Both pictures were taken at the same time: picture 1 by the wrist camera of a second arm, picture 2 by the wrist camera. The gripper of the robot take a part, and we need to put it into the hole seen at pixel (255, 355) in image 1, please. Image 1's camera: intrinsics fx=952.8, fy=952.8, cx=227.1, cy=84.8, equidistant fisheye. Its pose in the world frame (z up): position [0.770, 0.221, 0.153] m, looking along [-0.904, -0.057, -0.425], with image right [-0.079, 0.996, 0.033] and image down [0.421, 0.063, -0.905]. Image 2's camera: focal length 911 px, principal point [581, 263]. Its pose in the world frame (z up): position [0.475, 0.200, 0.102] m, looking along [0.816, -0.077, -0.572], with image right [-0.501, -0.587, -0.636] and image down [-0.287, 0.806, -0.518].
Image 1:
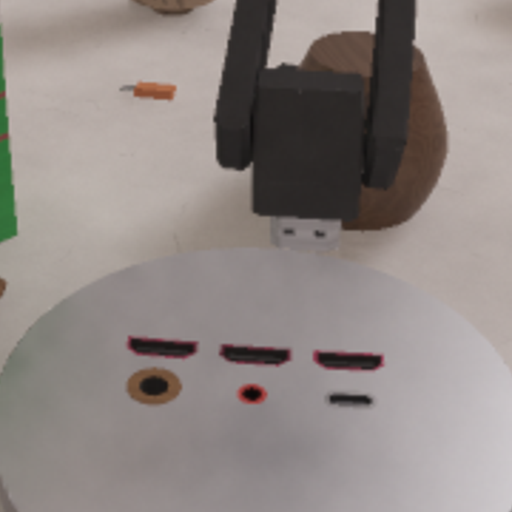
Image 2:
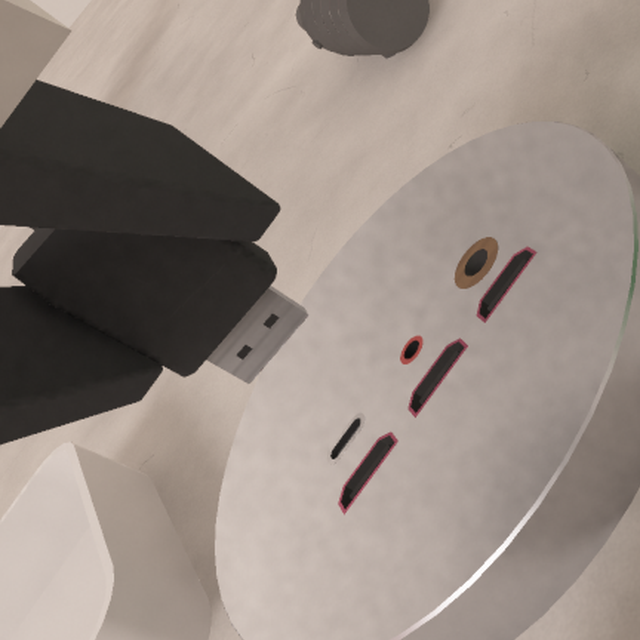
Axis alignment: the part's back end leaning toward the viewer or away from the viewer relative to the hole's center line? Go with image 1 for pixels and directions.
Away
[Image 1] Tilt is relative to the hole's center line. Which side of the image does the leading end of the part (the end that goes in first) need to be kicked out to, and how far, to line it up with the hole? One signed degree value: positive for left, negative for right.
2°
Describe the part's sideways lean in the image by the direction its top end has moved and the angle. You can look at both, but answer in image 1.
Left, 2°
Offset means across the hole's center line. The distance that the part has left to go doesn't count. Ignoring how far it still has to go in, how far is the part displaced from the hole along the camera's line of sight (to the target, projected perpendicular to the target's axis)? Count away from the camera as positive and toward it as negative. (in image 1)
+3 mm
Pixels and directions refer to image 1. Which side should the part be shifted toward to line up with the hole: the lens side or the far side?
the lens side
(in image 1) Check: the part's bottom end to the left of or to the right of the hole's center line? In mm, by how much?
8 mm right
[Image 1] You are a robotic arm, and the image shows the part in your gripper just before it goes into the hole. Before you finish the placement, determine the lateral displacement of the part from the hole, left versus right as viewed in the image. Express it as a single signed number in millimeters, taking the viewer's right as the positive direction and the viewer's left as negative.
+8 mm
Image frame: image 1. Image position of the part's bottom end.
[304, 245]
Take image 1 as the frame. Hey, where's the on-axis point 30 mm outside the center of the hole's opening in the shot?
[262, 242]
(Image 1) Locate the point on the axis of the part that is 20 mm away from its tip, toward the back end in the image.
[308, 157]
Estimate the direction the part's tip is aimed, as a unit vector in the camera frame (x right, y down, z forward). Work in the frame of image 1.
[0.01, 0.92, 0.40]
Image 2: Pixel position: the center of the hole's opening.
[435, 375]
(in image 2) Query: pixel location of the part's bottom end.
[277, 344]
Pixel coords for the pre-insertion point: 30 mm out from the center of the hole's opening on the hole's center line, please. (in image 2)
[297, 290]
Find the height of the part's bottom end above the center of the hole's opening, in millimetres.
28
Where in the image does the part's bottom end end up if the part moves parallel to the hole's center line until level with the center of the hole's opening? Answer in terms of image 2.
[411, 420]
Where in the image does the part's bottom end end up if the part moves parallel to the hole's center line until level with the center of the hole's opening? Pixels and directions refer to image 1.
[294, 351]
